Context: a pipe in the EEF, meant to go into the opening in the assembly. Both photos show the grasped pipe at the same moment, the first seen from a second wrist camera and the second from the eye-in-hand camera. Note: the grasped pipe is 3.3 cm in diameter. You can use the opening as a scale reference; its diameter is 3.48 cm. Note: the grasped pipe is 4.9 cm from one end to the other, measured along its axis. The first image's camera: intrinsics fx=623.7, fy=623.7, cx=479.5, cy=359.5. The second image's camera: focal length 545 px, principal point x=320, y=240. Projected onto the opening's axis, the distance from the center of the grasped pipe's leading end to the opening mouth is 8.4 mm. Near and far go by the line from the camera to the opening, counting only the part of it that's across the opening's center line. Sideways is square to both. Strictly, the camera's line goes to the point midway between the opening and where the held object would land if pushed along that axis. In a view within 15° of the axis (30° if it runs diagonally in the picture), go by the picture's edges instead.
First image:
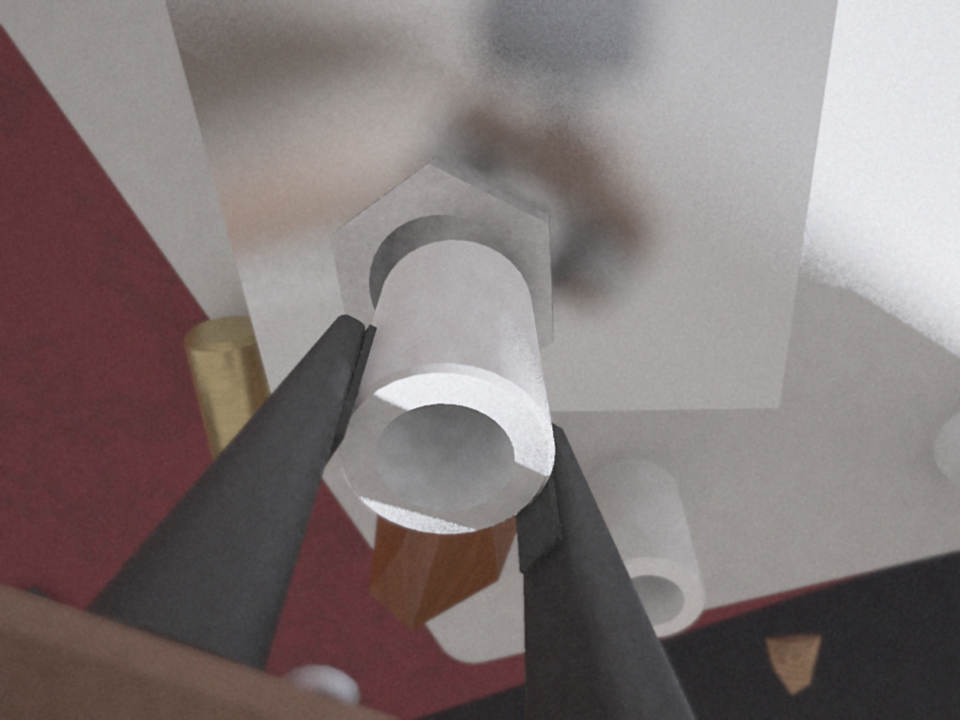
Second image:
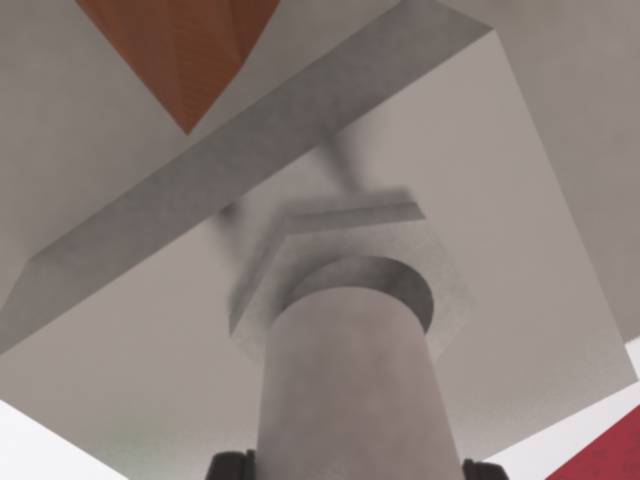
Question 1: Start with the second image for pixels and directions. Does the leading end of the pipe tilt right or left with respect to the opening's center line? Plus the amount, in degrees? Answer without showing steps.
right, 7°

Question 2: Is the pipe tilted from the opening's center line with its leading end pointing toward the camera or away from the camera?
away

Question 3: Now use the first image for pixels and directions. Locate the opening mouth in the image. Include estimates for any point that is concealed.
x=443, y=290

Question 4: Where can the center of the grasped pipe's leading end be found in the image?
x=455, y=312

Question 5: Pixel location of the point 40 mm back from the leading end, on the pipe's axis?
x=447, y=425

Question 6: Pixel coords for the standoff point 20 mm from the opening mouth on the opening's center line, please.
x=427, y=326

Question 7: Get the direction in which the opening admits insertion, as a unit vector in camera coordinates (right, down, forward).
[0.11, -0.45, 0.89]

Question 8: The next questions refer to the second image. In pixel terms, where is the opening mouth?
x=357, y=321

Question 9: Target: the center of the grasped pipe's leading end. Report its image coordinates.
x=345, y=351

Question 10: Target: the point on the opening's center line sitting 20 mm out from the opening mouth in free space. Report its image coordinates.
x=380, y=390

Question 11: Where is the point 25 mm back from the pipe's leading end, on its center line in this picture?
x=355, y=455

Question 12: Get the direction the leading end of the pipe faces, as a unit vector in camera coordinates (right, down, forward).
[-0.02, -0.52, 0.85]

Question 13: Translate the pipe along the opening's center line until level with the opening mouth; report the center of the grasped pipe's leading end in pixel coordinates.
x=338, y=324

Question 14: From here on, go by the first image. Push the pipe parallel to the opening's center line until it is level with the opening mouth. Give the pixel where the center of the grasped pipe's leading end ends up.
x=461, y=298

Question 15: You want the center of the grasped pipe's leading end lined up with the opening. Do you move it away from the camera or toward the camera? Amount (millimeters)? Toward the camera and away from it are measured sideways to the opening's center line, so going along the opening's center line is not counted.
0 mm
